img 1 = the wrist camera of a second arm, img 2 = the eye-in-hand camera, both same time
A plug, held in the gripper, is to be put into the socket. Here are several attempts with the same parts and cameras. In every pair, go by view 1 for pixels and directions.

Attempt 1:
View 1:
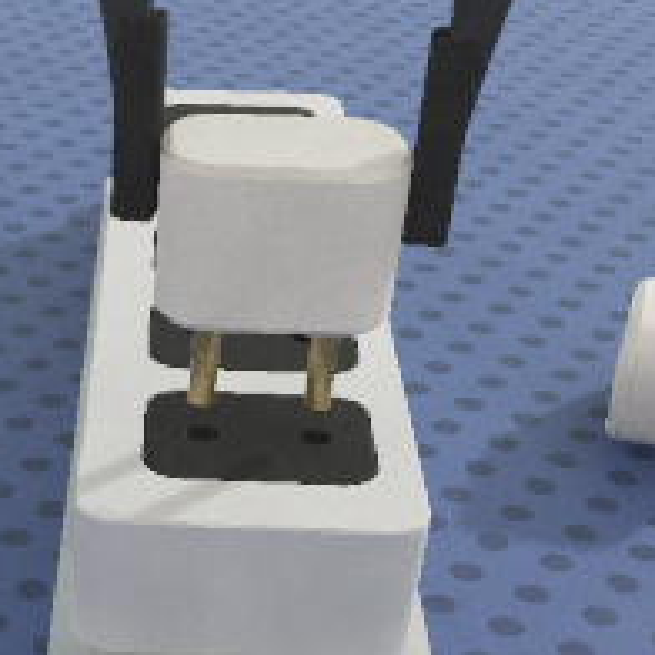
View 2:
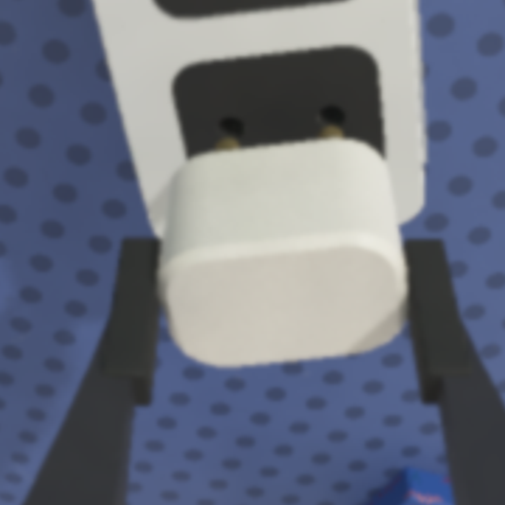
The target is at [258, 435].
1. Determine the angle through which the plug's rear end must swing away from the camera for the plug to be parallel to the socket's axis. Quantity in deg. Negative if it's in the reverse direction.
0
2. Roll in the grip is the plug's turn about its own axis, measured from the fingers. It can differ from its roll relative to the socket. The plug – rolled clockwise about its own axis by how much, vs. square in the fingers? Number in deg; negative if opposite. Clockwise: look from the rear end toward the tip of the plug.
-8
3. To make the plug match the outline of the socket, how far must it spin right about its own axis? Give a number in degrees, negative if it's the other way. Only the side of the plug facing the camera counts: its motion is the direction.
0
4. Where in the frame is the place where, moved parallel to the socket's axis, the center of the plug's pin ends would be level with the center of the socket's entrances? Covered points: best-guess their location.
[255, 435]
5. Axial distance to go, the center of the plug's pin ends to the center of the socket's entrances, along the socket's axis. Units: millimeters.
5.6 mm

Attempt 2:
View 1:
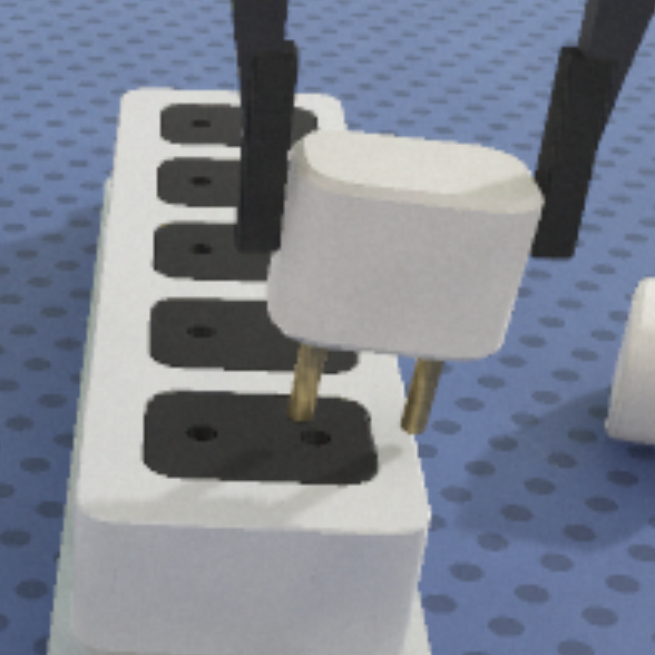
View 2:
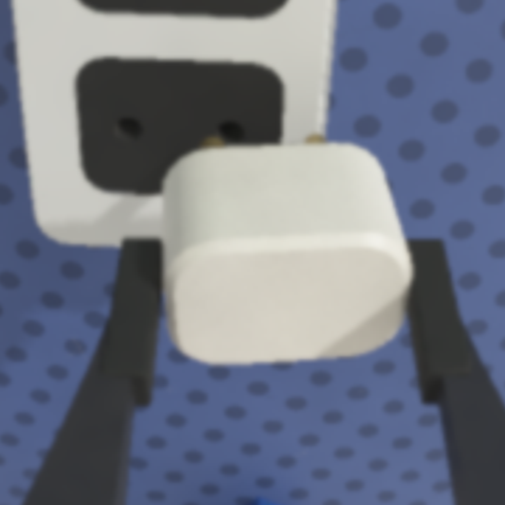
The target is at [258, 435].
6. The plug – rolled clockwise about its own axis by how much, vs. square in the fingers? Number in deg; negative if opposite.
0
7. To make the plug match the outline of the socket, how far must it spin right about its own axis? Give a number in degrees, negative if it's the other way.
-2
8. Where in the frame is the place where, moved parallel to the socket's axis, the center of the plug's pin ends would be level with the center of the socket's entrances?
[353, 439]
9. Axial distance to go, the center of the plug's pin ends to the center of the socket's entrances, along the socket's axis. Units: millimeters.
2.9 mm

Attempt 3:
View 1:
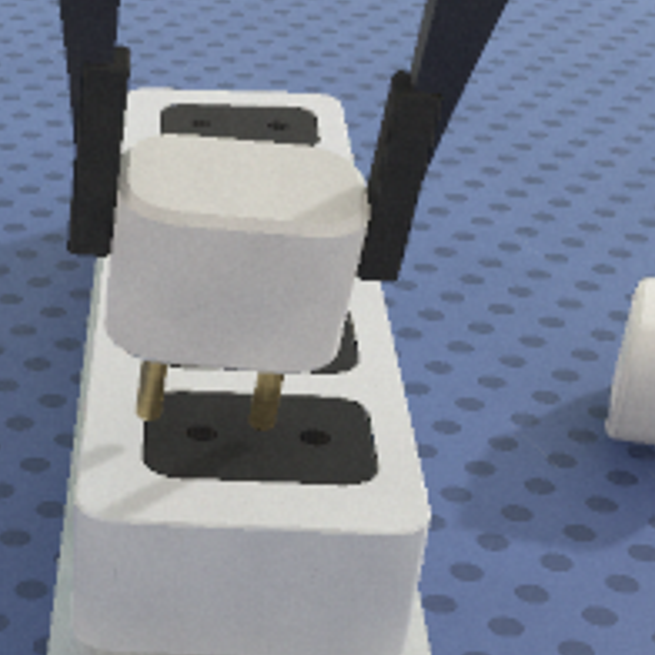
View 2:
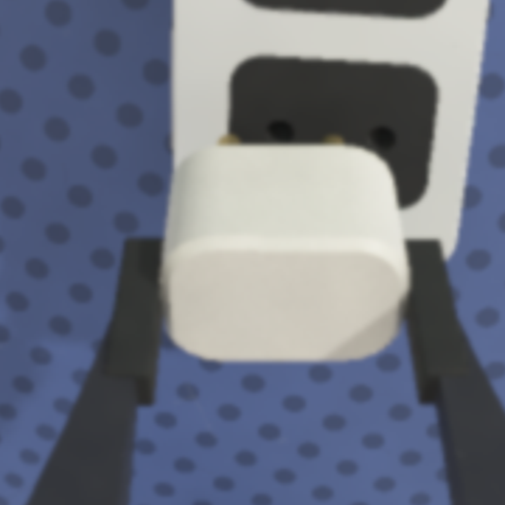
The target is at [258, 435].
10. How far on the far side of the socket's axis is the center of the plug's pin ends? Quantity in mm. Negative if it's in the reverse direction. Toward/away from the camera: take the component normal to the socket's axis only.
-1.3
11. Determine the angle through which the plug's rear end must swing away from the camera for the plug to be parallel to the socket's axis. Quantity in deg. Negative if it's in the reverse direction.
+8
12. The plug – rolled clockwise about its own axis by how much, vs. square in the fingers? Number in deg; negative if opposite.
0
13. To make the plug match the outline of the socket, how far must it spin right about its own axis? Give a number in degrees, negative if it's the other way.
-1
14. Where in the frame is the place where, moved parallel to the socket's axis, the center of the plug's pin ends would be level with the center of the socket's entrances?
[203, 435]
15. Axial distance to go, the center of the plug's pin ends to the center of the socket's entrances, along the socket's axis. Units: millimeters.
2.8 mm

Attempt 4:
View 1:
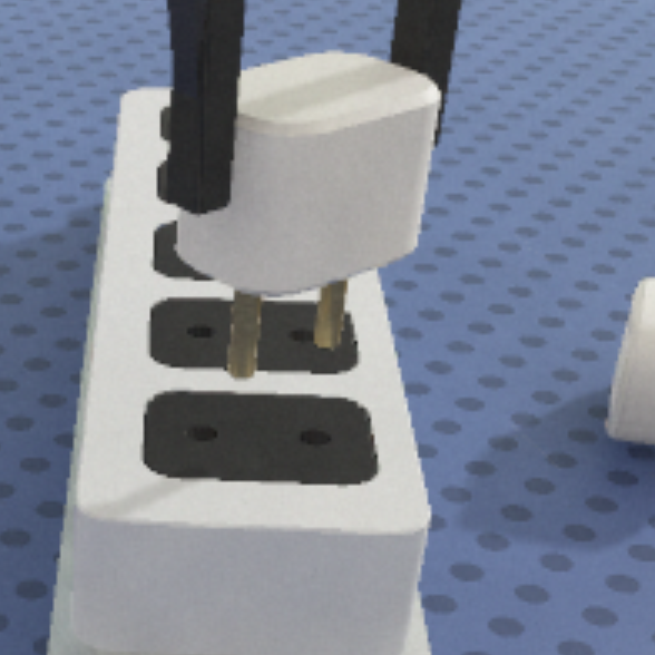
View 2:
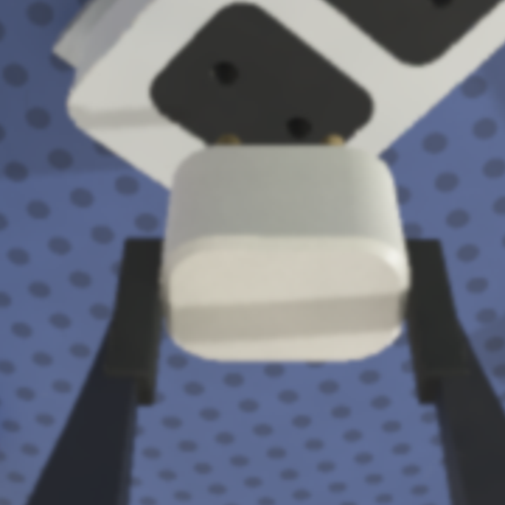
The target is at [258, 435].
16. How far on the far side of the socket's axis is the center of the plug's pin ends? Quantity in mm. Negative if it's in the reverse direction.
+1.9
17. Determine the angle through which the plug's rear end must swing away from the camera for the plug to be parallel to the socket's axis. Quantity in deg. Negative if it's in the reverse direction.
0
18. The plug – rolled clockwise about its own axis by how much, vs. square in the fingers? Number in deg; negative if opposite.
0
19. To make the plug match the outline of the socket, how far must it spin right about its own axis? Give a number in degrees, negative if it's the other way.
-40
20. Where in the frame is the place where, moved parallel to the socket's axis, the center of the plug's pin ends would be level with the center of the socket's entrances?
[276, 431]
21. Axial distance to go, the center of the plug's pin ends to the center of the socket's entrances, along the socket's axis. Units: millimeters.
13.1 mm
